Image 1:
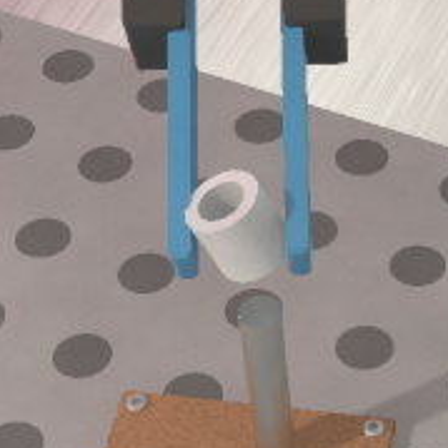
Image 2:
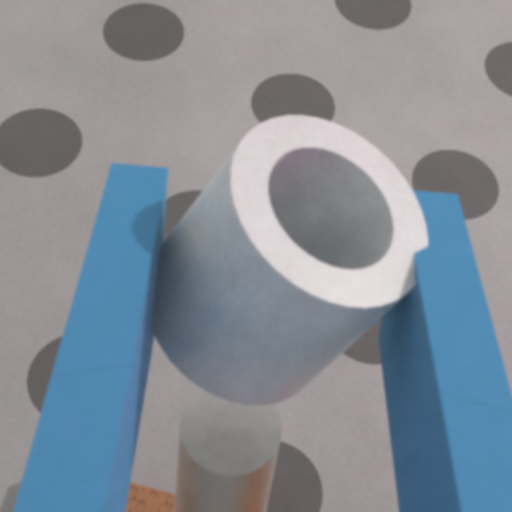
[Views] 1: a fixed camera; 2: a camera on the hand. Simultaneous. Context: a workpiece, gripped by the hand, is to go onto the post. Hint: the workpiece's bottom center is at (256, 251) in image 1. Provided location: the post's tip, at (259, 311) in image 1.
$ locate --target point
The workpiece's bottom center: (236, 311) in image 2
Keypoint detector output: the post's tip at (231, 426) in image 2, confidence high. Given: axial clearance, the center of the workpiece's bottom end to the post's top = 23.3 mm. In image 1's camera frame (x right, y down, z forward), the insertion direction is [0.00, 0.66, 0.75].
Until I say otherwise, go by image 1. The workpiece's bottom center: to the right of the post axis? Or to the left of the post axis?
right
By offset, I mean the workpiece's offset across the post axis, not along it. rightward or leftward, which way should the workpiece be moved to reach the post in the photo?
leftward
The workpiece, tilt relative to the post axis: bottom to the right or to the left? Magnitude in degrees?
22 degrees right
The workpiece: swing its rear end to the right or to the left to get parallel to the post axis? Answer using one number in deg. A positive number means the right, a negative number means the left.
22
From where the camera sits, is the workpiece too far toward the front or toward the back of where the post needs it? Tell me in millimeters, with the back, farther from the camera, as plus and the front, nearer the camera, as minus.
-0.8 mm
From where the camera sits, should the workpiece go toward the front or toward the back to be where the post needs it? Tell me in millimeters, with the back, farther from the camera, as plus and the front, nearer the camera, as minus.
+0.8 mm
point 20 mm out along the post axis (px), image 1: (254, 259)
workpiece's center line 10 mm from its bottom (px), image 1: (239, 226)
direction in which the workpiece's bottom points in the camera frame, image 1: [0.37, 0.59, 0.72]
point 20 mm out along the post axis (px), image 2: (243, 335)
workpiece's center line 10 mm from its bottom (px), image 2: (281, 262)
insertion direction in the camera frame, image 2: [-0.09, 0.68, 0.73]
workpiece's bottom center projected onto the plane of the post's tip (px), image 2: (223, 420)
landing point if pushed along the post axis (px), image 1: (263, 313)
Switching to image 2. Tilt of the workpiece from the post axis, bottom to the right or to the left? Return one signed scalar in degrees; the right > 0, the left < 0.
-22
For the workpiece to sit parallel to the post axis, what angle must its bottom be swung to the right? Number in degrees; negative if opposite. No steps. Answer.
22
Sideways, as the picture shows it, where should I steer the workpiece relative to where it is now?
Further right
